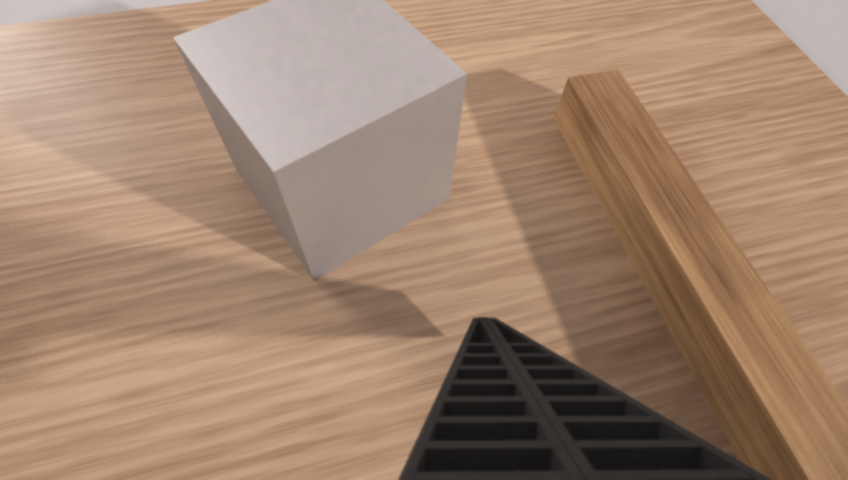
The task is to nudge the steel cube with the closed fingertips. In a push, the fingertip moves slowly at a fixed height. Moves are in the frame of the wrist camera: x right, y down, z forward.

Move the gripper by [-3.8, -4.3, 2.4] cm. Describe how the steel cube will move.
It slides along with almost no turn.

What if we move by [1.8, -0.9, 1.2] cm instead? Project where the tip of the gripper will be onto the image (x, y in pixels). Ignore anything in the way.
[535, 299]
